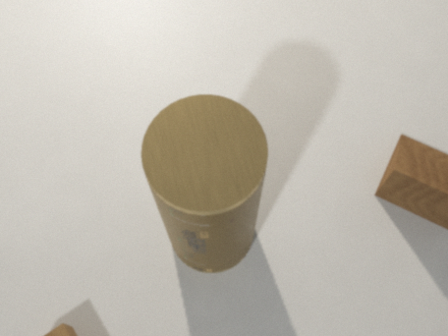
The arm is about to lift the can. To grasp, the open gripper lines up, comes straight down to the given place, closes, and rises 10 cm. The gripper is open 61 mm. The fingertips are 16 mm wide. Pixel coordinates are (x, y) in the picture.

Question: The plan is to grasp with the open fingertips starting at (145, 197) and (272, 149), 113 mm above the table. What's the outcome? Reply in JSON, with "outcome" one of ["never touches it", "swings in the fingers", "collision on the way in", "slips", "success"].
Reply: {"outcome": "success"}
